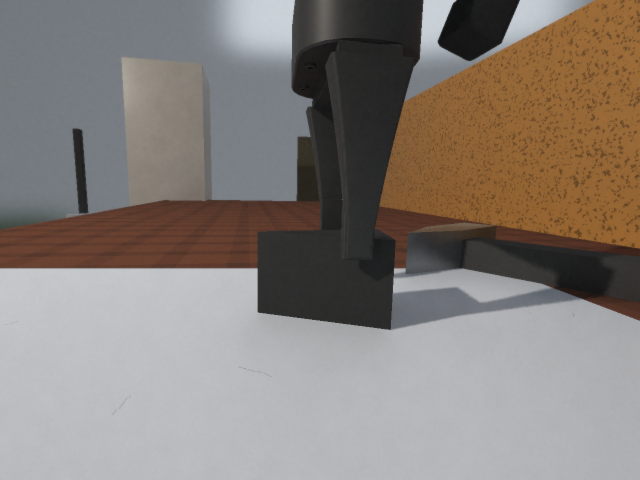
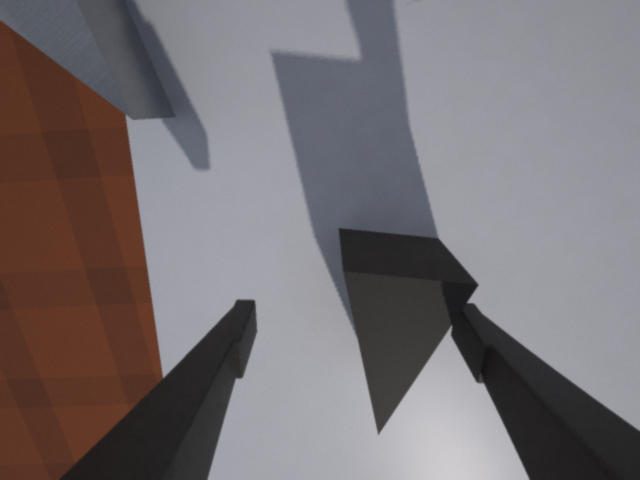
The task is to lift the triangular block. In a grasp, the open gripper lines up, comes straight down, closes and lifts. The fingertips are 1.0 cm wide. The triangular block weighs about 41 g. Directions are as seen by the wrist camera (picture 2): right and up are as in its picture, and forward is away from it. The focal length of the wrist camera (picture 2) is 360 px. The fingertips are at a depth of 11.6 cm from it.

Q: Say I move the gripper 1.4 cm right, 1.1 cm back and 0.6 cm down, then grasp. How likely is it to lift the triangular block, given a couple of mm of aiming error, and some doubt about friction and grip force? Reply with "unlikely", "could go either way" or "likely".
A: unlikely

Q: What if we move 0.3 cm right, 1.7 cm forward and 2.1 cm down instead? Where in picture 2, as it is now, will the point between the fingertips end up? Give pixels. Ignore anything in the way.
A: (356, 364)

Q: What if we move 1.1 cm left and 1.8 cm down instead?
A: (320, 372)

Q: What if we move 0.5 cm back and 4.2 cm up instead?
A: (355, 184)
